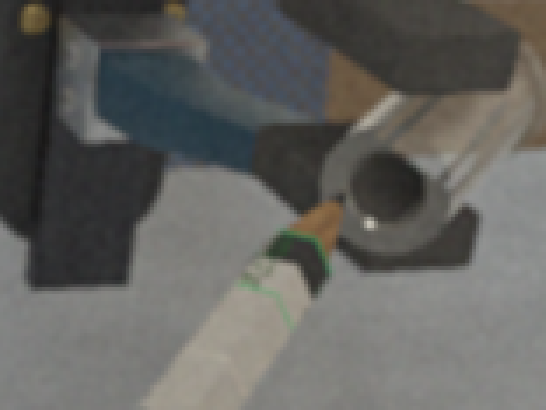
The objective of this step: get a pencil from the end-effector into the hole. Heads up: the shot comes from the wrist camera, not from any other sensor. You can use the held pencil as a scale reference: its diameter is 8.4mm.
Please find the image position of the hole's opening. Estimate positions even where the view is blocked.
(385, 190)
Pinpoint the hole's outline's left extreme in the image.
(348, 184)
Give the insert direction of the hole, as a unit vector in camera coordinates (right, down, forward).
[0.48, -0.40, 0.78]
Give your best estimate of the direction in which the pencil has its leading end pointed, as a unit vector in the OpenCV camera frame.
[0.47, -0.51, 0.72]
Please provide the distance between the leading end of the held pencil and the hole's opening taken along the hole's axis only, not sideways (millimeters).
14.5
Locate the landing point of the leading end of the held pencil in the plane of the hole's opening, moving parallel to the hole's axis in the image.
(382, 158)
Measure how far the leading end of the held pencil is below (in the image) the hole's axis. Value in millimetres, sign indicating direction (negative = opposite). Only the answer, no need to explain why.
-3.8
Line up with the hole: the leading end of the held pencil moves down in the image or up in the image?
Down
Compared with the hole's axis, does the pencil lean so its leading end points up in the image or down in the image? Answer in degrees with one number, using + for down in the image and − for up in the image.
-7.7
